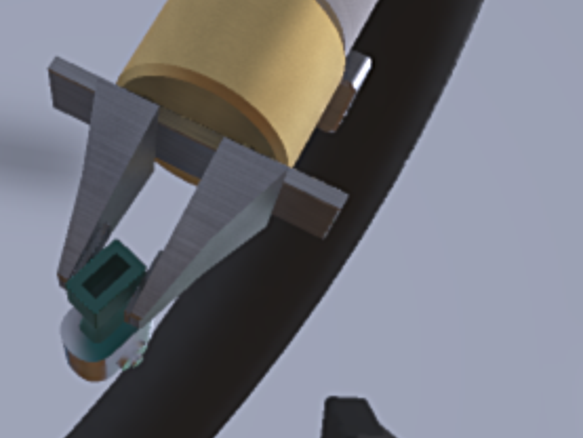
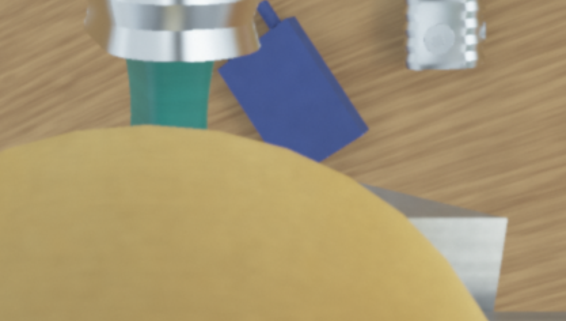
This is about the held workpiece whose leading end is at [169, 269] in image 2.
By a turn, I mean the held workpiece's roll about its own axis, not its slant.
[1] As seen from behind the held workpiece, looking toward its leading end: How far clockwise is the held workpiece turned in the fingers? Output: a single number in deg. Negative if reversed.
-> -17

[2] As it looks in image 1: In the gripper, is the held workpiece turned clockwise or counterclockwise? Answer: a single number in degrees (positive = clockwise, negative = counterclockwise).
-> 17

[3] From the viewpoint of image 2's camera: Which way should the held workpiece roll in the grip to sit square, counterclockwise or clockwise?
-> Clockwise

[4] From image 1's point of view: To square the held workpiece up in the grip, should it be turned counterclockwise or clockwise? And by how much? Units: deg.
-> 17 deg counterclockwise
